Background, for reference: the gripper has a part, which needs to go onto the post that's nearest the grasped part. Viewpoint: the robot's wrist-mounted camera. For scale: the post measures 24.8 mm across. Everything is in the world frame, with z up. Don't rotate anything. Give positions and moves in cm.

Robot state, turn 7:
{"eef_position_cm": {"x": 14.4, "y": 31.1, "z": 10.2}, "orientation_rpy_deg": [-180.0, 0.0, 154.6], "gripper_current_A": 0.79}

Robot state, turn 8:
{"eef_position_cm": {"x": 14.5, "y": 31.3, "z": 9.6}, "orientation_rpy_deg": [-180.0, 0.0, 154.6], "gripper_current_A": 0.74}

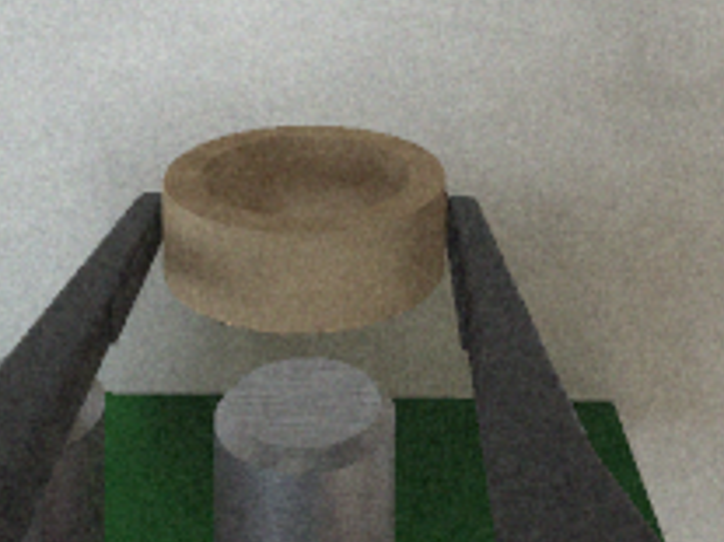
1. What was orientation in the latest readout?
[-180.0, 0.0, 154.6]

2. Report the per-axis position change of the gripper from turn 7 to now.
{"x": 0.1, "y": 0.2, "z": -0.6}

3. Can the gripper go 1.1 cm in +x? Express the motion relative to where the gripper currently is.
{"x": 1.1, "y": 0.0, "z": 0.0}
